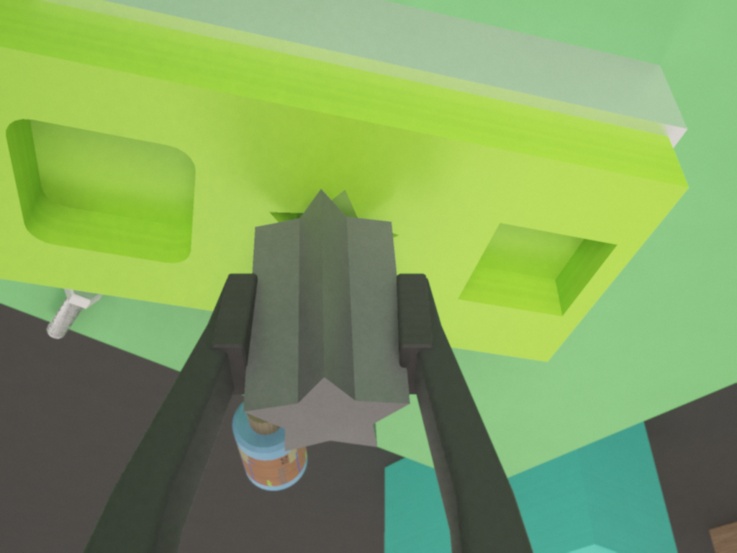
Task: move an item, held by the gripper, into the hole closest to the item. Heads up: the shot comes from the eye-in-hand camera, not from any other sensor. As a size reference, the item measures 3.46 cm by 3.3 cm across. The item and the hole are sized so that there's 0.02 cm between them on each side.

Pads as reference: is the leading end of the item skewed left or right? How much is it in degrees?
Left, 3°
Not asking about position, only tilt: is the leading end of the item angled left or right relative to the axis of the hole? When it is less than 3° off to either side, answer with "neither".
Left
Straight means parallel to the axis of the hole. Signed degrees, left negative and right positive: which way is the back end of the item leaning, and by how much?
+4°
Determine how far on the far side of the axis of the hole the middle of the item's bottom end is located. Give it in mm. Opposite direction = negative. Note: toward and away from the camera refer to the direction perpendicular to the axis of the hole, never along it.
-6.0
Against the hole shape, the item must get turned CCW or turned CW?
CW
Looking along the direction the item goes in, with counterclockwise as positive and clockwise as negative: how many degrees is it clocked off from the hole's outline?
13°
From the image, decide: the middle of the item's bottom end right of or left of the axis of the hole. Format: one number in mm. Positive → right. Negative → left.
-1.7
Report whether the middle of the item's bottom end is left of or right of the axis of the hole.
Left
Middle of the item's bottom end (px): (324, 238)
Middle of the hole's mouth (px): (331, 238)
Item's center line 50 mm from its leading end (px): (328, 413)
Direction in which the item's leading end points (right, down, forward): [-0.05, -0.79, 0.62]
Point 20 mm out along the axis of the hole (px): (326, 295)
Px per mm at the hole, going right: 3.7
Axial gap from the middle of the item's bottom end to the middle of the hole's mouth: 6.0 mm
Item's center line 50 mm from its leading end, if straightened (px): (310, 410)
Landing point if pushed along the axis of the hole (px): (325, 222)
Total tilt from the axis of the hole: 4°
